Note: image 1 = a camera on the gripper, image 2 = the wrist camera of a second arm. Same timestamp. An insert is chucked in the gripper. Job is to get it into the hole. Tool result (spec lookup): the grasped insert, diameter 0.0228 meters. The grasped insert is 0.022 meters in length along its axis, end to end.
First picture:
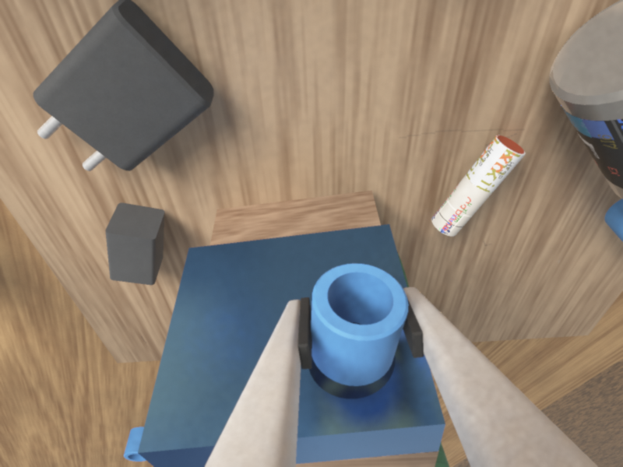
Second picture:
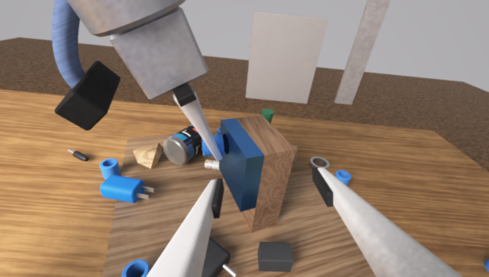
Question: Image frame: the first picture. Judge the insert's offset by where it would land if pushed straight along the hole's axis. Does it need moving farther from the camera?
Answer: No.
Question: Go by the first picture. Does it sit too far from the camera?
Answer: Yes.
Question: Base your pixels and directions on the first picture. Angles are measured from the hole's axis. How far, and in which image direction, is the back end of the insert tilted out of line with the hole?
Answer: 8° to the right
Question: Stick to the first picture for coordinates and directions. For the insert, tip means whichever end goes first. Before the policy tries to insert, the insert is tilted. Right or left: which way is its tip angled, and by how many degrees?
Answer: Left, 8 degrees
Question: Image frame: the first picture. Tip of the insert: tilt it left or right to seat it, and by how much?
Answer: Right by 8°
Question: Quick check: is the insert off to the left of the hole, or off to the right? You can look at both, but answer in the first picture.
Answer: It's off to the right.
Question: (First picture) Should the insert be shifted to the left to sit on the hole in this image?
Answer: Yes
